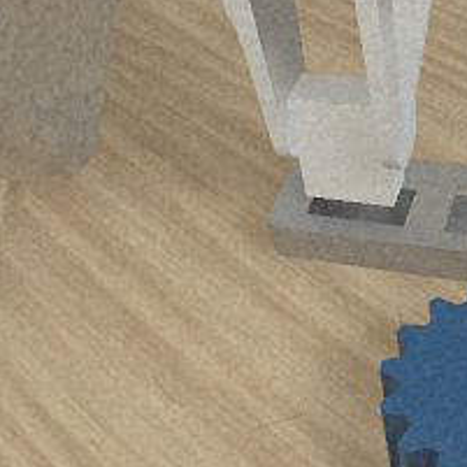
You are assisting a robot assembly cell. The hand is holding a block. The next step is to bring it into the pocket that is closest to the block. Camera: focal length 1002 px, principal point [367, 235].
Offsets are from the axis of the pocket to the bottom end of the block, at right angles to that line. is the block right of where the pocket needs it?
no

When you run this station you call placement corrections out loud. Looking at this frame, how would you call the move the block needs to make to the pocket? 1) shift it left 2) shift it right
2
